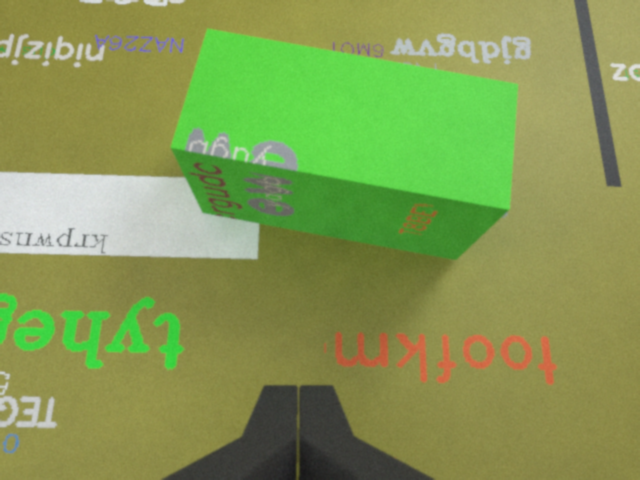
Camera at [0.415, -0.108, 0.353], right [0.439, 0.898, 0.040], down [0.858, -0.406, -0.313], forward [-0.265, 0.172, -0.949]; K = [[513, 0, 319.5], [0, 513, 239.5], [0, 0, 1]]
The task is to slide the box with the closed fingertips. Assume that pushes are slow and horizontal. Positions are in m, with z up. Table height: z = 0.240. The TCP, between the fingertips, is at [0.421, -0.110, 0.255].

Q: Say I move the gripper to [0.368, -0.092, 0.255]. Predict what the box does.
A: It slides, and turns clockwise by about 35° (seen from above).

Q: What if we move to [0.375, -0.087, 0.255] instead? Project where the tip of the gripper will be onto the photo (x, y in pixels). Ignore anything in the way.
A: [307, 182]
